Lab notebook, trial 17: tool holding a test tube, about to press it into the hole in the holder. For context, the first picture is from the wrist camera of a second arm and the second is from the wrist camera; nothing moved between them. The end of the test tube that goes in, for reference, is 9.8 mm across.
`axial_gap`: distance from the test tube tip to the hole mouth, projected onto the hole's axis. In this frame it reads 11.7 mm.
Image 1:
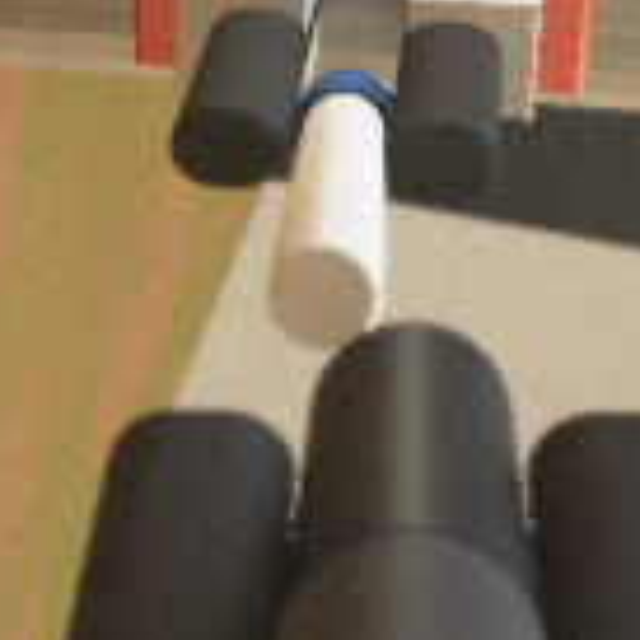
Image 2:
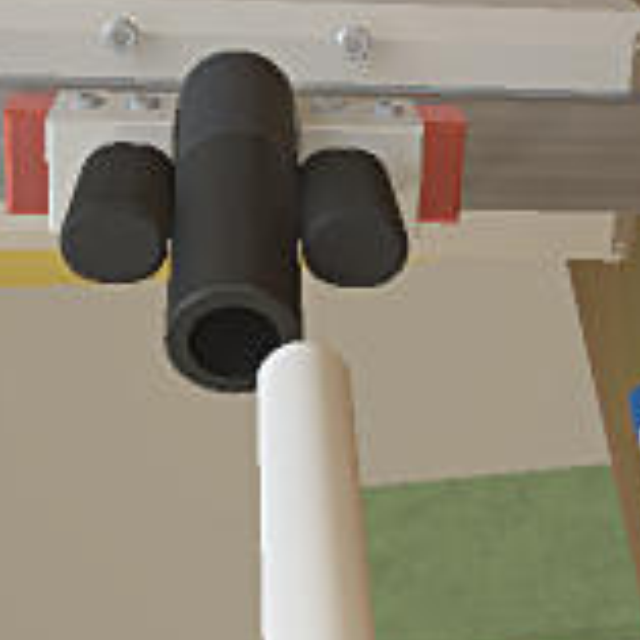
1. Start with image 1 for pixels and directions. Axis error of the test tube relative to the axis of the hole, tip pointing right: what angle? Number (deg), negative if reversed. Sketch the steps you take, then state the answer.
Tip at [323, 298]
50 mm back along its center line: [340, 159]
If it were straight, that would be at [345, 144]
The difference has a component of 4.4 px left
At about 8.88 px/mm, that's 4.4 / 8.88 = 0.5 mm
Its tail end leans asin(0.5 / 50) = 1° that way, so its tip points right
So: 1
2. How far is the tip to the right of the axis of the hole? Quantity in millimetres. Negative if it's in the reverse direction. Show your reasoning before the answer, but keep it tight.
Tip at [323, 298], hole at [410, 417]
Gap along the axis ≈ 11.7 mm
Pushed straight in, it lands at [316, 351]
Its miss has a component of 99.2 px left
Scale that way ≈ 12.81 px/mm
Offset = 99.2 / 12.81 = 7.7 mm
So: -7.7
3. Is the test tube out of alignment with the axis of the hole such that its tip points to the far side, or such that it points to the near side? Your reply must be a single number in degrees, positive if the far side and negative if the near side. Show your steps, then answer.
Tip at [323, 298]
50 mm back along its center line: [340, 159]
If it were straight, that would be at [345, 144]
The difference has a component of 15.6 px to the far side
At about 8.68 px/mm, that's 15.6 / 8.68 = 1.8 mm
Its tail end leans asin(1.8 / 50) = 2° that way, so its tip points to the near side
So: -2
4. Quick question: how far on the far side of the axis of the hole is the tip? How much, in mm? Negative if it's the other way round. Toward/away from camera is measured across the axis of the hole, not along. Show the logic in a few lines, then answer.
Image 1: tip at [323, 298], hole at [410, 417]
Image 2: tip at [303, 372], hole at [234, 343]
Let g be the gap along the axis, d the offset away from image 1's camera, and s the offset to the right in image 1
s ≈ -7.7 mm
In image 1 it looks 9.5 mm out along the axis: 0.4 g - 0.92 d - 0.06 s = 9.5
In image 2 it looks 3.1 mm out along the axis: 0.62 g + 0.78 d + 0.05 s = 3.1
Solving: g = 11.6 mm, d = -4.8 mm
So: -4.8
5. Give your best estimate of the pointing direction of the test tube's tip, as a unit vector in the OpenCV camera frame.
[0.00, 0.07, -1.00]
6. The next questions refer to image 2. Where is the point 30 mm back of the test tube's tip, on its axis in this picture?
[316, 590]
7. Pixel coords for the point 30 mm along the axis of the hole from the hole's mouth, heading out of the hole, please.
[231, 531]
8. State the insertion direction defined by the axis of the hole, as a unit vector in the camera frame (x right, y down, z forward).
[-0.05, -0.61, 0.79]
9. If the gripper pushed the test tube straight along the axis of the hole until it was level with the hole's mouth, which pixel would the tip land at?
[301, 307]
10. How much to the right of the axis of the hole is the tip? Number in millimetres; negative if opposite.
7.6
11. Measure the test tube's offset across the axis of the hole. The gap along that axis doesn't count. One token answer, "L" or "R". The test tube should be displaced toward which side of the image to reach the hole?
L
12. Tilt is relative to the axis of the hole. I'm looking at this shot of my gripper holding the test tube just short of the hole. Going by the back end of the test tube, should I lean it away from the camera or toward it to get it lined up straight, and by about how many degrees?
Toward the camera, 2°
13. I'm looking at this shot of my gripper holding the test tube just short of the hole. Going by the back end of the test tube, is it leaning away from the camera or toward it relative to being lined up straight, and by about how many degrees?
Away from the camera, 2°
